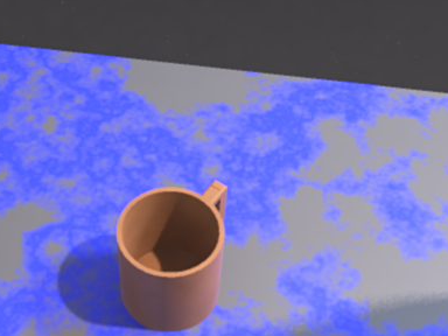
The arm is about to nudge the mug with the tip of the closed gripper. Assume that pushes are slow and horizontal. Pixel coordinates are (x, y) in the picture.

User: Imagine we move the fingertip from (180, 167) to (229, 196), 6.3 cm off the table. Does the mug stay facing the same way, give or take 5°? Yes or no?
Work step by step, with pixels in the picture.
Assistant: In the picture, it goes mostly right.
The center of mass is at (174, 260). Projected to the push's height, it's at (175, 240).
The push's line passes above the center of mass.
Pushing right, above the center of mass, turns it clockwise.
Answer: No
